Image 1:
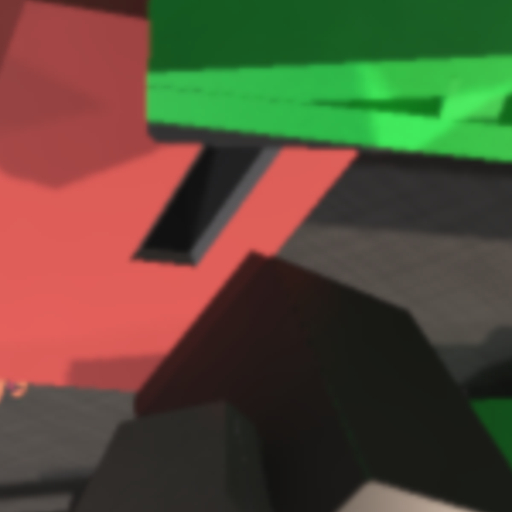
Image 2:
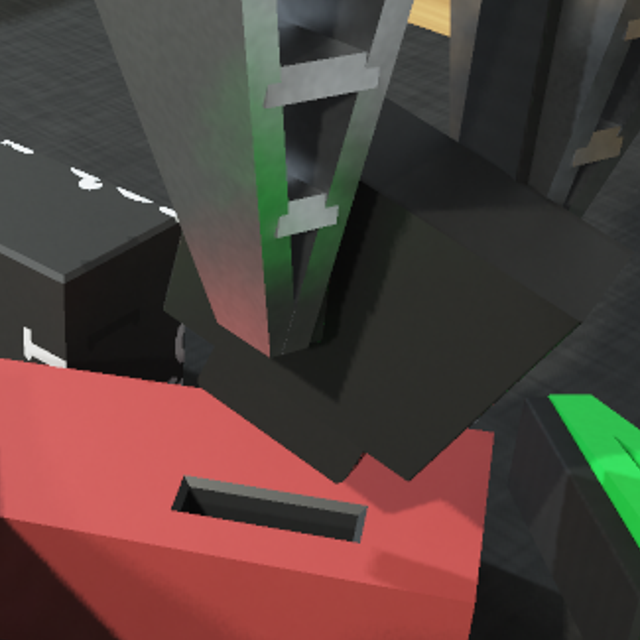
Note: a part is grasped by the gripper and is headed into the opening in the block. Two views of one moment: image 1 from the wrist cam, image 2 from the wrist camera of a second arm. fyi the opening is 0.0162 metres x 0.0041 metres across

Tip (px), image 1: [210, 332]
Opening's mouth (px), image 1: [201, 207]
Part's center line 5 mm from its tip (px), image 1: [223, 384]
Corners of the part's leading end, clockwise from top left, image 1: [250, 248], [292, 265], [174, 407], [134, 394]
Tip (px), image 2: [274, 426]
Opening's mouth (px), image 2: [269, 508]
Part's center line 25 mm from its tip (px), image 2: [405, 207]
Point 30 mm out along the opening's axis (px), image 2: [289, 226]
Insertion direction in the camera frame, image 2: [0.04, 0.81, 0.58]
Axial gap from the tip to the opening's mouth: 9.6 mm
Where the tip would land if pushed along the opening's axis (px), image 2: [269, 508]
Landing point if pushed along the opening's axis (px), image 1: [201, 207]
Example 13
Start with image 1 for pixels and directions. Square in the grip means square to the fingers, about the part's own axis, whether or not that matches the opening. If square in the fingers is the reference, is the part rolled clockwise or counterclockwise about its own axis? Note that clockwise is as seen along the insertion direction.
Counterclockwise
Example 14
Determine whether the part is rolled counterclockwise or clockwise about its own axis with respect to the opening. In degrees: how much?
Clockwise, 17 degrees
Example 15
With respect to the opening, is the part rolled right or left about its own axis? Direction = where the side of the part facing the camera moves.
Right
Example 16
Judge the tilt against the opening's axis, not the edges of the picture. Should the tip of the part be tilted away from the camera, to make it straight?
No
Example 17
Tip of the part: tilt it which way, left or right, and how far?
8° to the right
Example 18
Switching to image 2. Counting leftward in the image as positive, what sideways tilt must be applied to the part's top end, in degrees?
21°
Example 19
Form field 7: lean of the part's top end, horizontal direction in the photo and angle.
Right, 21°
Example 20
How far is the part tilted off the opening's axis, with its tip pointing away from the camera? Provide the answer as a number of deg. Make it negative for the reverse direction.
3
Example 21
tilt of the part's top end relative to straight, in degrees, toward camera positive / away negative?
+3°
